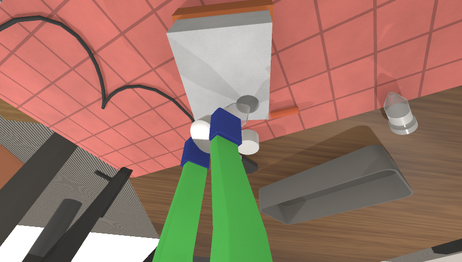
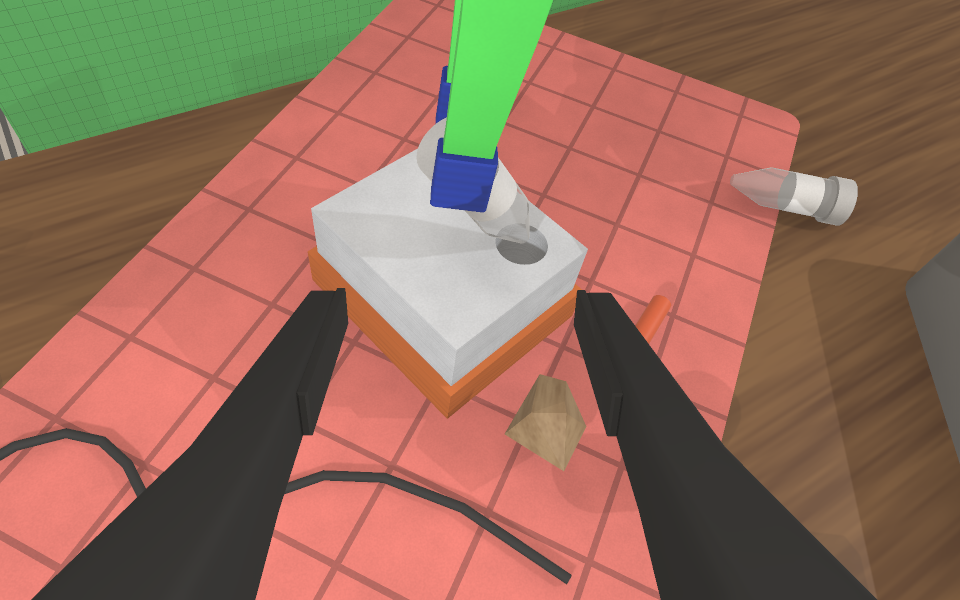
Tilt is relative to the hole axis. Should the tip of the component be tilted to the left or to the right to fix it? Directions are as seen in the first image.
The tip should be tilted to the left.

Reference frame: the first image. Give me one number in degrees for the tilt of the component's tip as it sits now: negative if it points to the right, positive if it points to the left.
-28°

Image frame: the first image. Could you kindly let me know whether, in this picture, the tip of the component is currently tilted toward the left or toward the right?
The tip is tilted toward the right.

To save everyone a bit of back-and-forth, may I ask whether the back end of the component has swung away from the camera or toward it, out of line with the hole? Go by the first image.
Toward

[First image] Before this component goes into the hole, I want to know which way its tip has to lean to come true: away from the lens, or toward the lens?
Toward the lens

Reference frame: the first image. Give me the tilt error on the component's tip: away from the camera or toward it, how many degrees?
Away from the camera, 19°
